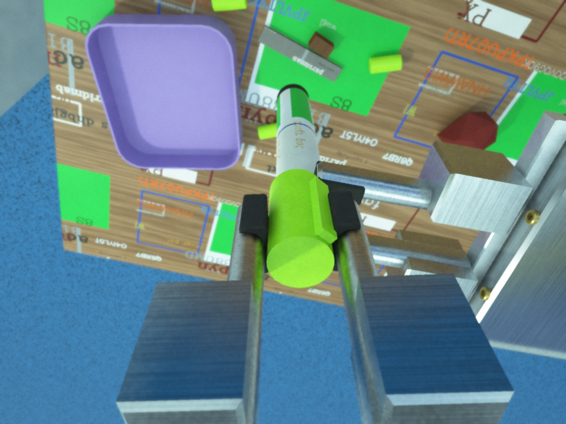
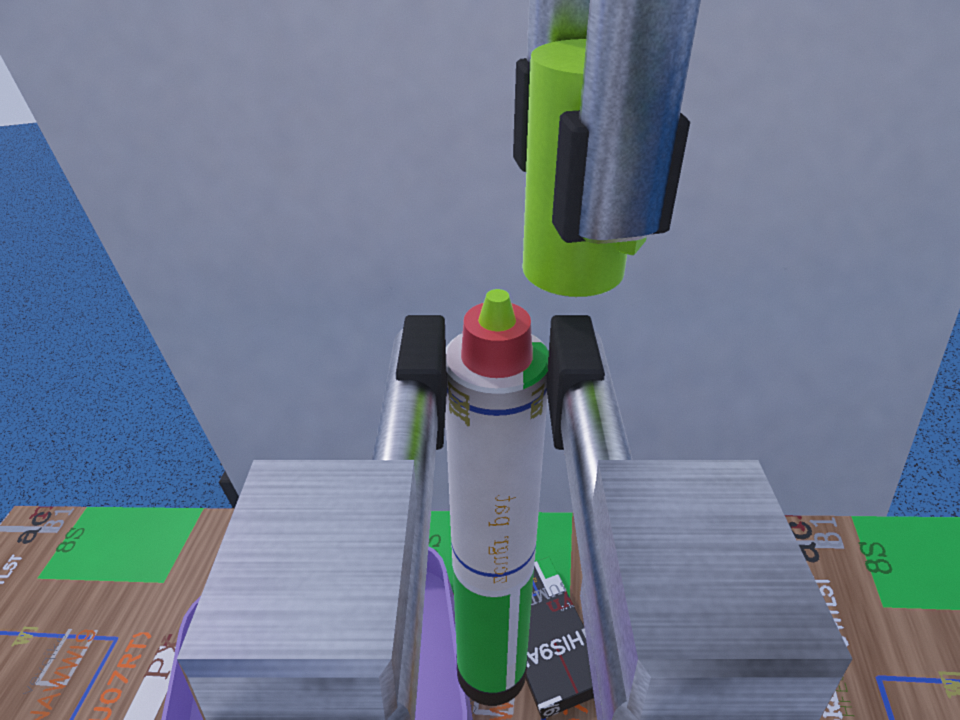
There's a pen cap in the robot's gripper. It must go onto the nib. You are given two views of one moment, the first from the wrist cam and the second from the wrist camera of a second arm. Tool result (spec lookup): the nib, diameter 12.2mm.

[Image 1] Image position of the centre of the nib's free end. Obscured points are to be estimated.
[303, 222]
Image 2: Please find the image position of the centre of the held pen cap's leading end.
[573, 270]
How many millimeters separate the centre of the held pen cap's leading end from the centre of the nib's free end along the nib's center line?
1.7 mm
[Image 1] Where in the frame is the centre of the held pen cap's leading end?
[296, 191]
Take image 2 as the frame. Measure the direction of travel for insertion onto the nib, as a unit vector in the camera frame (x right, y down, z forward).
[0.00, 0.77, 0.63]
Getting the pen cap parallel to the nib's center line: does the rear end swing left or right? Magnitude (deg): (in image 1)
right, 0.4°
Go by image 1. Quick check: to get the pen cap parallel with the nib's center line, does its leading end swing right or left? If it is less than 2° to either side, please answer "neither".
neither
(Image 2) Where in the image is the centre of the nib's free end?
[497, 295]
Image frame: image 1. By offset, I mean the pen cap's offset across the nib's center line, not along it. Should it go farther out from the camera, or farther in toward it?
Farther out from the camera, 13.2 mm.
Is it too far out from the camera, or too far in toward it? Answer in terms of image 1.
Too far in toward the camera, 13.2 mm.
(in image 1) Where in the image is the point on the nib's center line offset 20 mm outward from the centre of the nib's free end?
[307, 262]
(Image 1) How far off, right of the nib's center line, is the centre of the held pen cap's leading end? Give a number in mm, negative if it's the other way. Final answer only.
-1.5
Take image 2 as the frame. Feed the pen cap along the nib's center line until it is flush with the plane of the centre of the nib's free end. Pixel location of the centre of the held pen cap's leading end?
[572, 278]
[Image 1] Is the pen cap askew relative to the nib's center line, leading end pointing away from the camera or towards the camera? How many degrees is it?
0.0°
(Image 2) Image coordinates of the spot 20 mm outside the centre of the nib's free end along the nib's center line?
[499, 177]
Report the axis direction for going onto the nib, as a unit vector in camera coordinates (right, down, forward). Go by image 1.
[-0.01, -0.56, 0.83]
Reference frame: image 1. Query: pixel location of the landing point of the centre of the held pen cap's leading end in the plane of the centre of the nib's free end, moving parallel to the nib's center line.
[296, 189]
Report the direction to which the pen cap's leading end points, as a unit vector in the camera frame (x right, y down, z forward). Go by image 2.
[0.00, 0.78, 0.63]
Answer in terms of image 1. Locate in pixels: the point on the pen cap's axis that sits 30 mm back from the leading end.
[299, 254]
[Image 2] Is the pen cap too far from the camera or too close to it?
Too far from the camera, by 5.9 mm.
